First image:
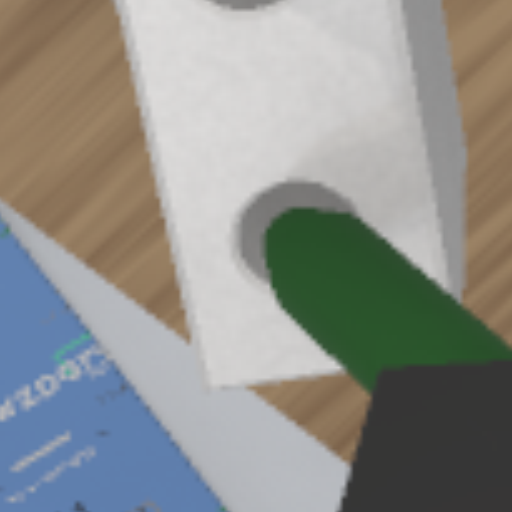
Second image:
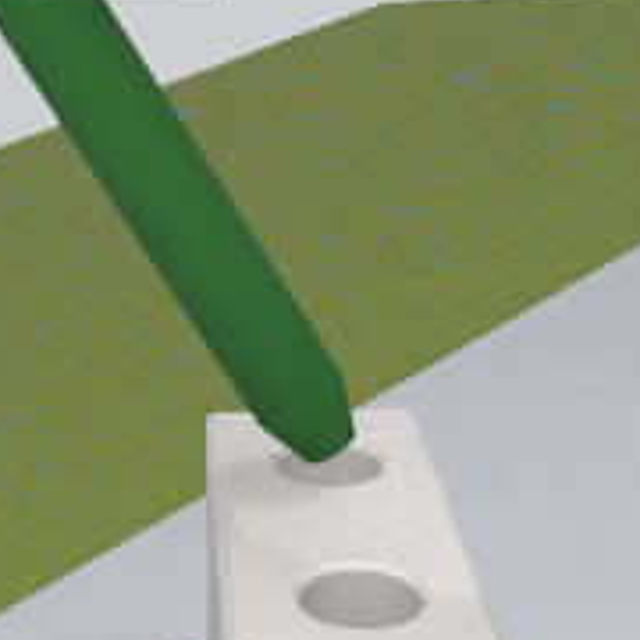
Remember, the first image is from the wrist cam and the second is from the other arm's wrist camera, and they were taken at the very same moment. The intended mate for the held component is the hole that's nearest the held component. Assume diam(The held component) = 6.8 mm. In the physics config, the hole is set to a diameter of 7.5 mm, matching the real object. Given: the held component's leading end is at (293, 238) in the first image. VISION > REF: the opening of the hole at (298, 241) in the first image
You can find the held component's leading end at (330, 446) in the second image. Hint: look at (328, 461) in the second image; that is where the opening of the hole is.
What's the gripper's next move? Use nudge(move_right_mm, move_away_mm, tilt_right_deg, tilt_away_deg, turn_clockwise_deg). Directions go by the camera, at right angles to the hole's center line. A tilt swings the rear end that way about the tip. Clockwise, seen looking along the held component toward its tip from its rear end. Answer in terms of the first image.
nudge(0.4, 1.2, -31, 7, 0)
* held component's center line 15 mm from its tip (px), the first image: (419, 352)
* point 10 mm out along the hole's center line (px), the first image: (284, 334)
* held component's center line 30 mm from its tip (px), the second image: (95, 82)
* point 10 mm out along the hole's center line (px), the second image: (331, 329)
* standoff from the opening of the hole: 1.7 mm
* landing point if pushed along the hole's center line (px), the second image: (330, 468)
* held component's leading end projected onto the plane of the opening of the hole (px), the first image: (295, 222)
